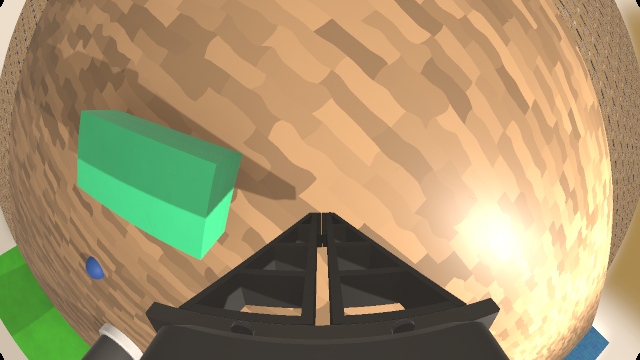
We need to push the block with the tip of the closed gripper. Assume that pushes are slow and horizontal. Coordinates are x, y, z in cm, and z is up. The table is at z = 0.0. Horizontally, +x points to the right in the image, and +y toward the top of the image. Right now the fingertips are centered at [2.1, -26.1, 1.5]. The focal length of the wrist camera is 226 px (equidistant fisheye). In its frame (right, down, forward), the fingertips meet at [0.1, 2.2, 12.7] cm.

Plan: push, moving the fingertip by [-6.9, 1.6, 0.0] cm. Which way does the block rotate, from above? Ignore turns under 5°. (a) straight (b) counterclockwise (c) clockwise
a

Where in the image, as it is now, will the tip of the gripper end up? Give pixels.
[206, 190]

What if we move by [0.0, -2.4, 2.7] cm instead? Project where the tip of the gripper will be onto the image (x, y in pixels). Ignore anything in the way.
[321, 282]

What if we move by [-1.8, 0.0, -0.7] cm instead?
[292, 214]

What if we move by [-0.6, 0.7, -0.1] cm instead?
[310, 207]
